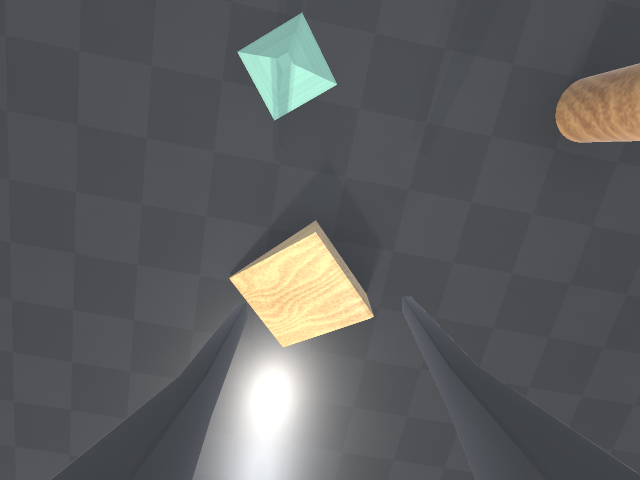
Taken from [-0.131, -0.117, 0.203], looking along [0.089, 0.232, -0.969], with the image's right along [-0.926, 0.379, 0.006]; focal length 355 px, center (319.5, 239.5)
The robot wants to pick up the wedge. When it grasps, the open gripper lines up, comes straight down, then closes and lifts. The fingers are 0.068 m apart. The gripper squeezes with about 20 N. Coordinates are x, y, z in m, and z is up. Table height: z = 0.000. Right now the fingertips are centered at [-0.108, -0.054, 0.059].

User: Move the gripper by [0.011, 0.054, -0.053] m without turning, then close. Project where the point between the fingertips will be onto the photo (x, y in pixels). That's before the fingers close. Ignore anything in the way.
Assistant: [339, 349]

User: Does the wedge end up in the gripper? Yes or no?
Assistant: No

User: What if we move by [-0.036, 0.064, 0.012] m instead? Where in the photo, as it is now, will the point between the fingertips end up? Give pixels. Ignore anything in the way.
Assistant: [455, 414]

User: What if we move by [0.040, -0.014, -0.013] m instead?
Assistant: [233, 299]

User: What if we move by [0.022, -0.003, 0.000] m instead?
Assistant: [276, 317]

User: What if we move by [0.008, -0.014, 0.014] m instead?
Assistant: [292, 299]

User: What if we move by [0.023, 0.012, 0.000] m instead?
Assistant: [286, 346]

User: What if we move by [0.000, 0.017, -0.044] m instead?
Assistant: [334, 299]

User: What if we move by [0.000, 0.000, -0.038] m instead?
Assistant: [323, 275]
